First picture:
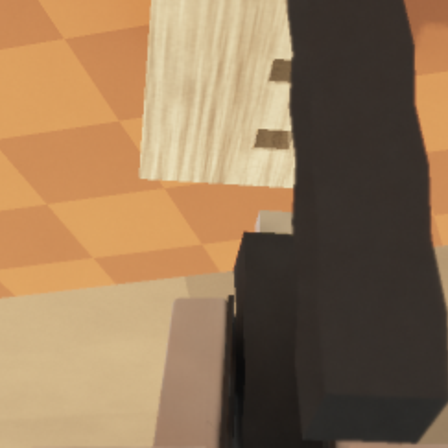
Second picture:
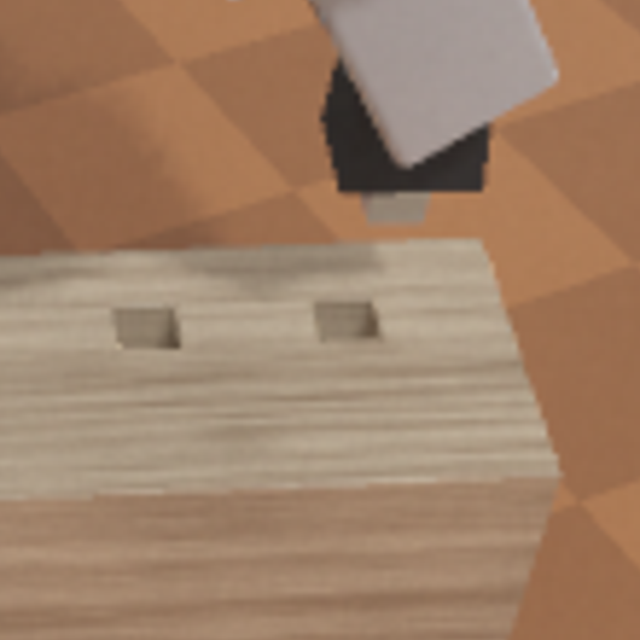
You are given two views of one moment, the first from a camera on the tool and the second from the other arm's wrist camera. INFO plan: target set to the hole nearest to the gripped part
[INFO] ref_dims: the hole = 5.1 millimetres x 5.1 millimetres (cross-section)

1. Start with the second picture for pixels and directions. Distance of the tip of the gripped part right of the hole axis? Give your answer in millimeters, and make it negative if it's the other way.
+2
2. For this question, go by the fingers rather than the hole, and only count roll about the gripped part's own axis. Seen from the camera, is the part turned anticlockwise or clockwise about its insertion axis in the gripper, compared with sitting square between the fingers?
Clockwise
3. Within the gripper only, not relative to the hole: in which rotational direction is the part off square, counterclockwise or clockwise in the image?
Clockwise
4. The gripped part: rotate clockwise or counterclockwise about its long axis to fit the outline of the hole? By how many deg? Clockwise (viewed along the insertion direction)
counterclockwise, 1°
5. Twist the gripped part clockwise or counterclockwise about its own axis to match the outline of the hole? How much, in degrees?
counterclockwise, 1°
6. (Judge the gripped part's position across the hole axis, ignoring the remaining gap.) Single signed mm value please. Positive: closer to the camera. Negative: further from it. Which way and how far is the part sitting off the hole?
-1
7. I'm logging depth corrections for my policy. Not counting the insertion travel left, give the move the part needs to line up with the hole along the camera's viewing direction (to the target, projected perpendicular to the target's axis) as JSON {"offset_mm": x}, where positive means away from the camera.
{"offset_mm": -1}
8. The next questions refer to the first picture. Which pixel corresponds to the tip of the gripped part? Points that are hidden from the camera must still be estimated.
(273, 218)
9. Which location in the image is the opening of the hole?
(273, 140)
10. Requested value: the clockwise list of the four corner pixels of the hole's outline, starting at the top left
(258, 129), (294, 132), (288, 151), (253, 148)
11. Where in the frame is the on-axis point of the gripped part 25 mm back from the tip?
(275, 405)
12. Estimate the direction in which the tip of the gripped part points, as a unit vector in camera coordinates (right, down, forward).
[0.00, -0.76, 0.65]
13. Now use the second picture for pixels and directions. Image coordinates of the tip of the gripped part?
(390, 206)
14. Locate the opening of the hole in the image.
(346, 317)
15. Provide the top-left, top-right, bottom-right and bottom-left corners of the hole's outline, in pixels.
(310, 298), (371, 296), (383, 337), (321, 339)
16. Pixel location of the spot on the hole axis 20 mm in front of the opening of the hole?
(385, 116)
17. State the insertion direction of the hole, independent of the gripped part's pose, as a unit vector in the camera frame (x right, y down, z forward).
[0.01, 0.64, 0.77]
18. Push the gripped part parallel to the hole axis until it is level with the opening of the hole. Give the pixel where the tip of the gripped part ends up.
(367, 316)
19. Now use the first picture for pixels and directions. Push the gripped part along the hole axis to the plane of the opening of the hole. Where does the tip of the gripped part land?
(272, 147)
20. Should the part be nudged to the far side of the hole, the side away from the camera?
No
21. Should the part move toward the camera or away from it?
toward
